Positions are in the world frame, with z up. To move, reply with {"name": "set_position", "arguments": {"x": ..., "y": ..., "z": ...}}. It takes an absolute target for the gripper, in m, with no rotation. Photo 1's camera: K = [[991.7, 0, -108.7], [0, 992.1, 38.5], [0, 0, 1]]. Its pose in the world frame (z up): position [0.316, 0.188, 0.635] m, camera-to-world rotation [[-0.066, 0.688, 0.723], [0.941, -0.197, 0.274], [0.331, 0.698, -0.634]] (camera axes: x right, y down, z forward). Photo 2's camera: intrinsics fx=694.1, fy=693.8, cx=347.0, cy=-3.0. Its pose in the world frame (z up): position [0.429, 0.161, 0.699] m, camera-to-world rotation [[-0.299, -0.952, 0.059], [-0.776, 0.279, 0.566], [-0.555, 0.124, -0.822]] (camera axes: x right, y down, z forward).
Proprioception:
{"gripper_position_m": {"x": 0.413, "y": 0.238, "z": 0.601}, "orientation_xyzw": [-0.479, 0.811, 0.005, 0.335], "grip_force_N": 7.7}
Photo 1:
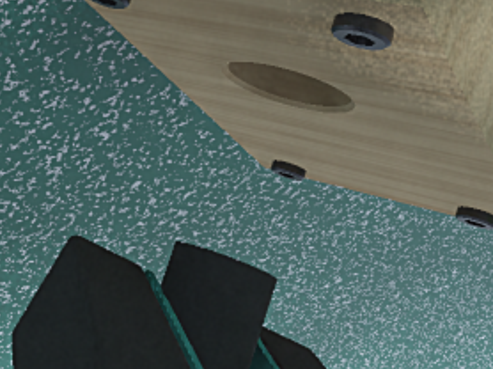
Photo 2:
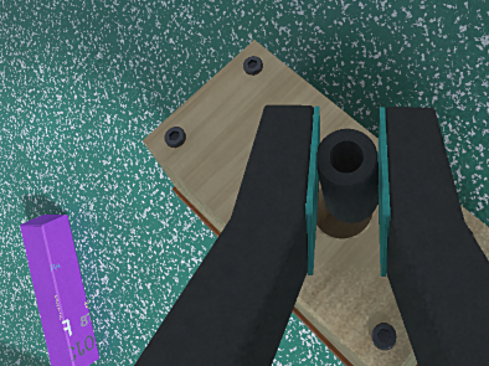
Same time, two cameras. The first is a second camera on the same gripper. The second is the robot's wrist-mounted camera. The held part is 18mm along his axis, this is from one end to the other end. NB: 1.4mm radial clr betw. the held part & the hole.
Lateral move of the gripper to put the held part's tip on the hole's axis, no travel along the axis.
{"name": "set_position", "arguments": {"x": 0.418, "y": 0.241, "z": 0.600}}
